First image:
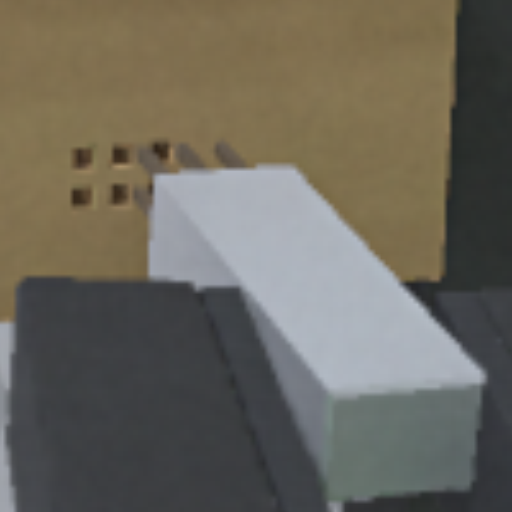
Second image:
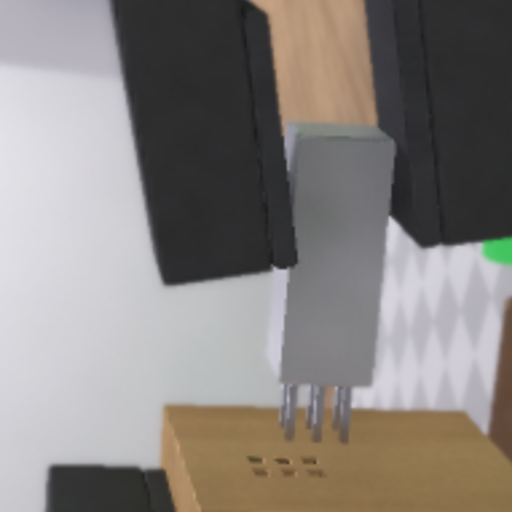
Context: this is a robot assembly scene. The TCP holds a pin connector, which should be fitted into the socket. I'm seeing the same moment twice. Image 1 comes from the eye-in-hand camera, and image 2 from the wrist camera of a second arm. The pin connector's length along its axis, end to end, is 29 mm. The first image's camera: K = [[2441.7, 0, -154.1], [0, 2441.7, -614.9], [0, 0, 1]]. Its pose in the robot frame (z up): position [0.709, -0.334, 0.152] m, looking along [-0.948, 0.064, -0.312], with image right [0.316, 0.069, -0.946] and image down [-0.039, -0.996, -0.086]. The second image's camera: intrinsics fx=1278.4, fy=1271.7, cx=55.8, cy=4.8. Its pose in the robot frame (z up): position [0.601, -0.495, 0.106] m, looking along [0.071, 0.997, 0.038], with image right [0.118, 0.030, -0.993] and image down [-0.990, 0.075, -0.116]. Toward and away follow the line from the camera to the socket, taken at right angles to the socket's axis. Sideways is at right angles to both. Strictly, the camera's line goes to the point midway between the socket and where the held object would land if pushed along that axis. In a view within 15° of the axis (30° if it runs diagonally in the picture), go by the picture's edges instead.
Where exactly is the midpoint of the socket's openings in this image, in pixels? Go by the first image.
(122, 175)
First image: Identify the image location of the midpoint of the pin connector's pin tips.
(179, 169)
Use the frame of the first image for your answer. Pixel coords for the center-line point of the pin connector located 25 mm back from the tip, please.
(363, 393)
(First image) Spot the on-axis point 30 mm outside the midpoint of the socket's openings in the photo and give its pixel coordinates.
(329, 436)
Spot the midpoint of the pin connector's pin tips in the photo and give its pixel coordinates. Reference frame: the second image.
(312, 434)
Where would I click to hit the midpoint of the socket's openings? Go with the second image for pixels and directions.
(285, 466)
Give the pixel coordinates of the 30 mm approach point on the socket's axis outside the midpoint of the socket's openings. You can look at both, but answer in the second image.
(306, 150)
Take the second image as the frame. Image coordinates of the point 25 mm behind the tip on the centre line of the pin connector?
(335, 176)
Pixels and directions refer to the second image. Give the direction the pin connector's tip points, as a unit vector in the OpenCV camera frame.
[-0.06, 0.99, 0.12]
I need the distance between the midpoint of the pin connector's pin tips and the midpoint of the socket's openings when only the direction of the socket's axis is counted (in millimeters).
3 mm
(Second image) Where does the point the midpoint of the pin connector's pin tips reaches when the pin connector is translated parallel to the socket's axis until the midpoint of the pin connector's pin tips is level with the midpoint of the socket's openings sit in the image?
(311, 460)
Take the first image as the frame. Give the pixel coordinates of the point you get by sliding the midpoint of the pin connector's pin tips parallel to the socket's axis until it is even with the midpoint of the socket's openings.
(164, 151)
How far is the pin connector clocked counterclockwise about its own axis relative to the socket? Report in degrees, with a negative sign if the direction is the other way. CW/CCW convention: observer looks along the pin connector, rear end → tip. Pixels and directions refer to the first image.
-2
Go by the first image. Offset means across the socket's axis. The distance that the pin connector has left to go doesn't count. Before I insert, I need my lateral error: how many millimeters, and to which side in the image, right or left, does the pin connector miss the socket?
3 mm, right
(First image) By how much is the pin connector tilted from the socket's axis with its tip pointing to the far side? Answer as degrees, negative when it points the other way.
-2
